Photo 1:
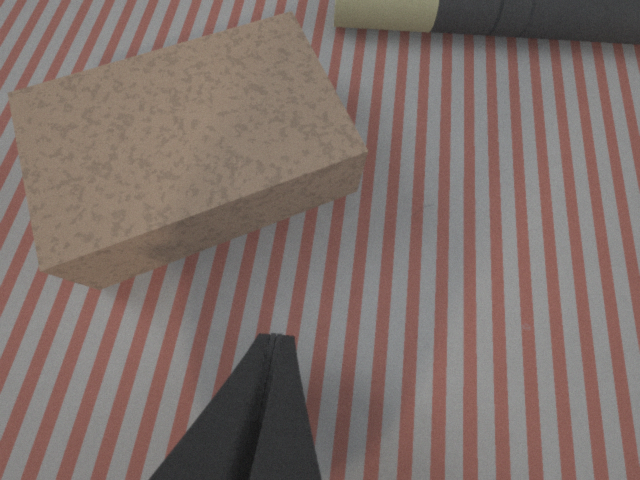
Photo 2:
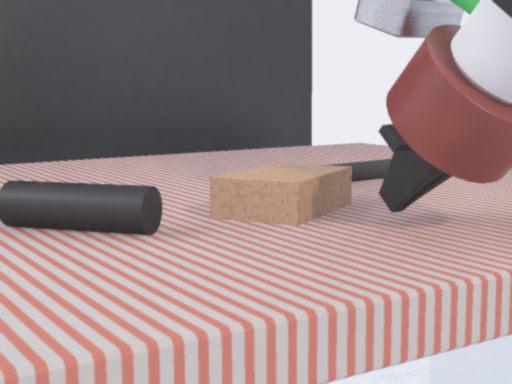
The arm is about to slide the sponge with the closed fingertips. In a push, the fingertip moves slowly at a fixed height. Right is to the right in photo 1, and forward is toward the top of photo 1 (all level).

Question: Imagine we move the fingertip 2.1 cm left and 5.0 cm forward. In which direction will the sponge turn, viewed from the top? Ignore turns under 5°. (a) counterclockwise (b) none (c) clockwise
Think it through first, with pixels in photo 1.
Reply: The push goes from (276, 355) to (218, 190).
In photo 1, it goes mostly up.
The center of mass is at (198, 146). Projected to the push's height, it's at (200, 151).
The push's line passes through the center of mass.
Pushing up, through the center of mass, slides it with almost no turn.
Answer: b
